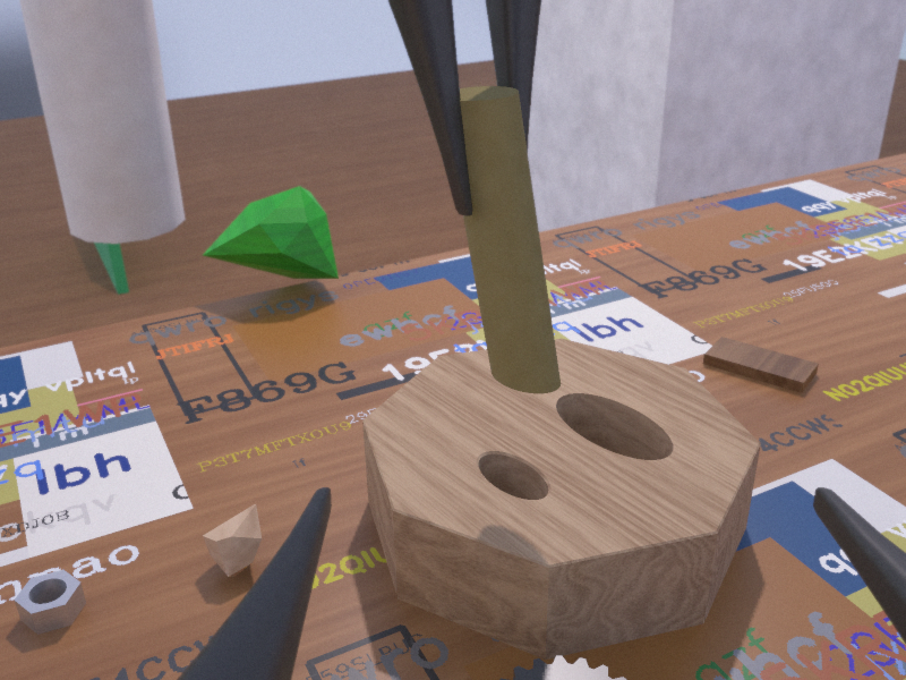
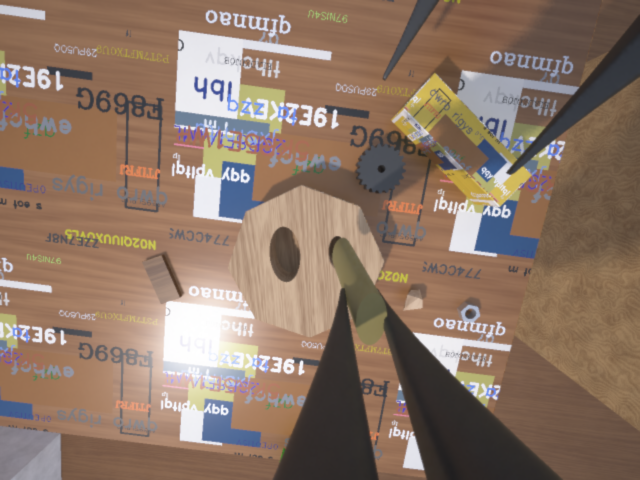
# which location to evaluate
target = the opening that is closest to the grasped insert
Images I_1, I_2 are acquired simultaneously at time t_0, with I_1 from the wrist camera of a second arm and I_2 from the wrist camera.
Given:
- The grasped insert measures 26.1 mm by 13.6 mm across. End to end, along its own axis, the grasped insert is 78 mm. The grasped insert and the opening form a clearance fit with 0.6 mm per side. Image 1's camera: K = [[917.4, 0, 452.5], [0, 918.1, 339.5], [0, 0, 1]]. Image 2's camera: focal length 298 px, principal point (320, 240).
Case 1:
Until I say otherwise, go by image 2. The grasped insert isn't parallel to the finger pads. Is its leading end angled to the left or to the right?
Left

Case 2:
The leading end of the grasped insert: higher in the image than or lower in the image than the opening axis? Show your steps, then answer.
Leading end at (342, 255), opening at (337, 252)
Gap along the axis ≈ 37.4 mm
Pushed straight in, it lands at (339, 245)
Its miss has a component of 7.2 px toward the top of the picture
Scale that way ≈ 1.21 px/mm
Offset = 7.2 / 1.21 = 6.0 mm
So: Higher

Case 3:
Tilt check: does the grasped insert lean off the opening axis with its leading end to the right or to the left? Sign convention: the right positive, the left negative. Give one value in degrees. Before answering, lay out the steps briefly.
Leading end at (342, 255)
50 mm back along its center line: (357, 289)
If it were straight, that would be at (348, 277)
The difference has a component of 9.4 px to the right
At about 1.93 px/mm, that's 9.4 / 1.93 = 4.9 mm
Its back end leans asin(4.9 / 50) = 6° that way, so its leading end points to the left
So: -6

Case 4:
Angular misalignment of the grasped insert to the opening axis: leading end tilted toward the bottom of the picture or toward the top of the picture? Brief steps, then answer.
Leading end at (342, 255)
50 mm back along its center line: (357, 289)
If it were straight, that would be at (348, 277)
The difference has a component of 12.9 px toward the bottom of the picture
At about 1.85 px/mm, that's 12.9 / 1.85 = 7.0 mm
Its back end leans asin(7.0 / 50) = 8° that way, so its leading end points toward the top of the picture
So: Up

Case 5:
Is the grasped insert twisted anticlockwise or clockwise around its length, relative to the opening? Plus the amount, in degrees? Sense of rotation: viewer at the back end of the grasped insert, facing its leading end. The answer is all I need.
Clockwise, 3°
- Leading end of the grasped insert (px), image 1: (525, 376)
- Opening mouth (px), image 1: (512, 474)
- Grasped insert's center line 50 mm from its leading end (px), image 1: (496, 204)
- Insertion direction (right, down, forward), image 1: [0.02, 0.88, 0.47]
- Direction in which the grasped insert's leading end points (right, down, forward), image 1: [0.18, 0.89, 0.41]
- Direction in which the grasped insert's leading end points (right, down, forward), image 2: [-0.09, -0.31, 0.95]
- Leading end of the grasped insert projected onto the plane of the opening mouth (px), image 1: (522, 485)

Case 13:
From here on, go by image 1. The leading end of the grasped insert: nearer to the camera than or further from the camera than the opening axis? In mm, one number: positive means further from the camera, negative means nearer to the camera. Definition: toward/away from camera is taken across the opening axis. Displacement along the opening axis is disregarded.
-5.3
